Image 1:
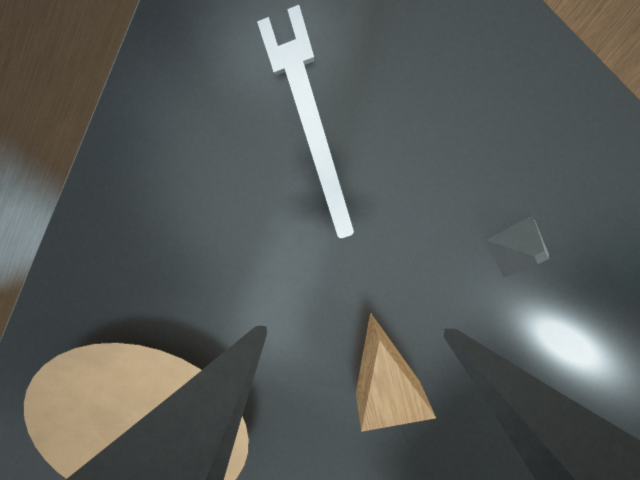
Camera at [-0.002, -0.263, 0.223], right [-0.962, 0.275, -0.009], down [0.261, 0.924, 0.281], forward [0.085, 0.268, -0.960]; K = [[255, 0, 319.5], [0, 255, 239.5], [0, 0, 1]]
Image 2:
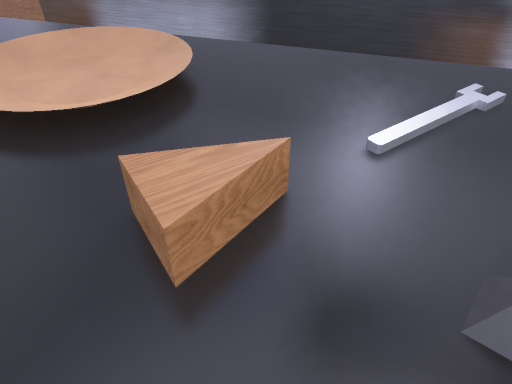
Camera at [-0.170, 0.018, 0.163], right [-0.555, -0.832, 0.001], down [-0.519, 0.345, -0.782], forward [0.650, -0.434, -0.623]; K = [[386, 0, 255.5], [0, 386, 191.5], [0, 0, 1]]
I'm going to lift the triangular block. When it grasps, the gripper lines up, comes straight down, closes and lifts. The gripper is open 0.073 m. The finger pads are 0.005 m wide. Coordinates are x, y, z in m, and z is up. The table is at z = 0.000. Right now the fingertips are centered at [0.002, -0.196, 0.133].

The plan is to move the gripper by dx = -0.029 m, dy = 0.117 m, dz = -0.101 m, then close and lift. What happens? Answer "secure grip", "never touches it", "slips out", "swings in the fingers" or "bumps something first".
secure grip

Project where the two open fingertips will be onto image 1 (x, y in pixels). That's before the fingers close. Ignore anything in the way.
[363, 361] and [443, 362]

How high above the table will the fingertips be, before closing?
0.033 m

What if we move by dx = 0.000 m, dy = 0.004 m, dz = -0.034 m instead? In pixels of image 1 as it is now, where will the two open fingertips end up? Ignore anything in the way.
[282, 297] and [416, 299]

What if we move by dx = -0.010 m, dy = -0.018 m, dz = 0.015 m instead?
[269, 305] and [488, 308]

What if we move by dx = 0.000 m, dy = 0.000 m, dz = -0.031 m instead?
[279, 293] and [417, 295]

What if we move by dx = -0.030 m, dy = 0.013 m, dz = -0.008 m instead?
[342, 326] and [506, 329]

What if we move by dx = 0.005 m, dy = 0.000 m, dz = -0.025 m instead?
[268, 301] and [412, 303]

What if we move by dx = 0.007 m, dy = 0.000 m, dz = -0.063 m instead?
[276, 272] and [388, 273]

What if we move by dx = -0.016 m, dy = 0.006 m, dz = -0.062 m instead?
[312, 271] and [425, 273]

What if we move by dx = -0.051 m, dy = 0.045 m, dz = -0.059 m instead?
[379, 312] and [489, 314]
